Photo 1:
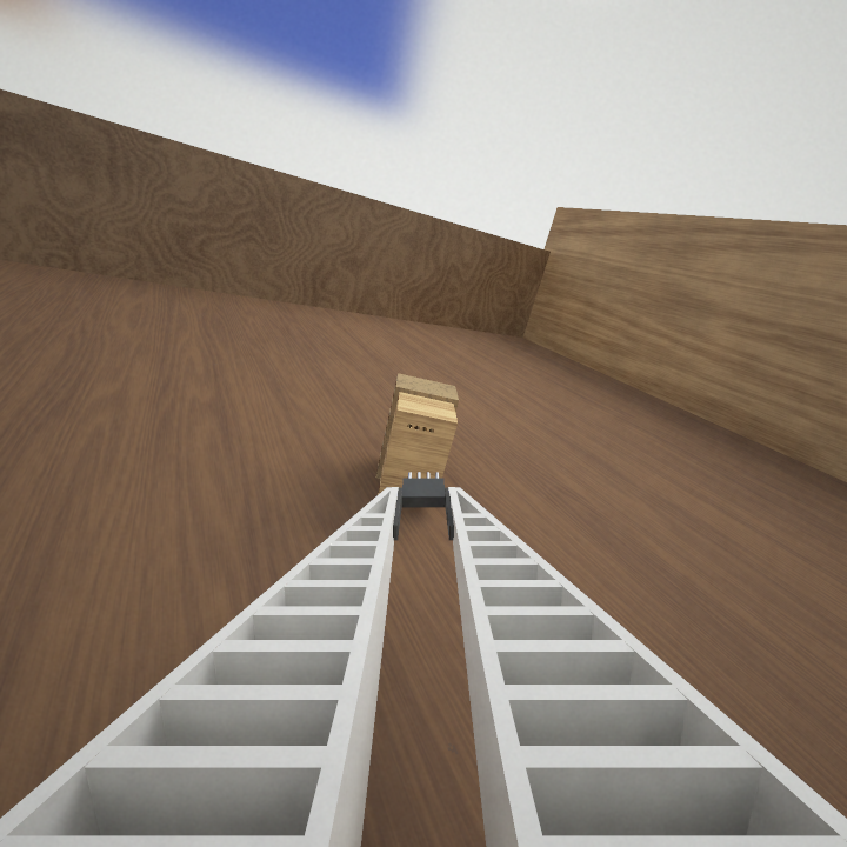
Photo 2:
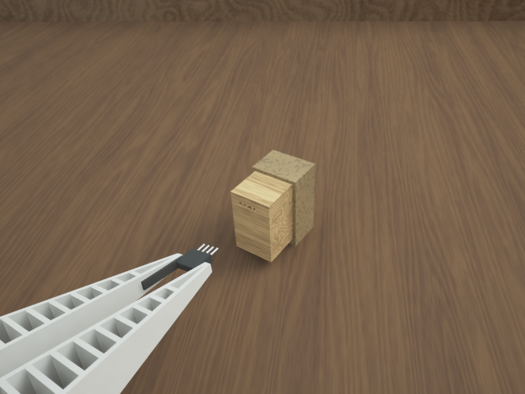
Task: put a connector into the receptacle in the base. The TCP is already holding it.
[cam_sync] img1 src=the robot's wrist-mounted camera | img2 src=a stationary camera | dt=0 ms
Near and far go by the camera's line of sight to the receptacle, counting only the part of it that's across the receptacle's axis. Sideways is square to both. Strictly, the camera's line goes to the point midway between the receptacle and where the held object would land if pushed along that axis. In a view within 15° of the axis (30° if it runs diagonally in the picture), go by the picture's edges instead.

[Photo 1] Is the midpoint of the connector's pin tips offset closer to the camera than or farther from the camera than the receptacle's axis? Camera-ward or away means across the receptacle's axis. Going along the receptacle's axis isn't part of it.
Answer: farther
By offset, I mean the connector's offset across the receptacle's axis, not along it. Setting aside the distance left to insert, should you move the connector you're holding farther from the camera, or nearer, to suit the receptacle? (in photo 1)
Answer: Nearer
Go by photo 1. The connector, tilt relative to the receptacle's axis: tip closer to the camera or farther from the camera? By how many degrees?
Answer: closer, 1°
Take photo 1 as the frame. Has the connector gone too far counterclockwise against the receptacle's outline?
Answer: Yes
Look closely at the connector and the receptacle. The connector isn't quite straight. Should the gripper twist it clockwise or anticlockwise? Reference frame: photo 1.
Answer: clockwise
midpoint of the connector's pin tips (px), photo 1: (423, 473)
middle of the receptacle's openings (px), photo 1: (420, 428)
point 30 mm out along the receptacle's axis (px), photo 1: (421, 458)
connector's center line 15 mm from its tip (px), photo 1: (423, 494)
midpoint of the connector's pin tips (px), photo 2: (210, 246)
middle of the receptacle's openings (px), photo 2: (247, 206)
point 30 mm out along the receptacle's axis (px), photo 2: (216, 234)
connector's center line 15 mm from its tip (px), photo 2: (192, 263)
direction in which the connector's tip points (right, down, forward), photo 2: [0.58, -0.53, 0.61]
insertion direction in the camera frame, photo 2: [0.58, -0.53, 0.63]
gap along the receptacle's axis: 37.1 mm
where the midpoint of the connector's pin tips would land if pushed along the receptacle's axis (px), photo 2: (249, 210)
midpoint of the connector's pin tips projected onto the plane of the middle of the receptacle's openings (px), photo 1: (422, 434)
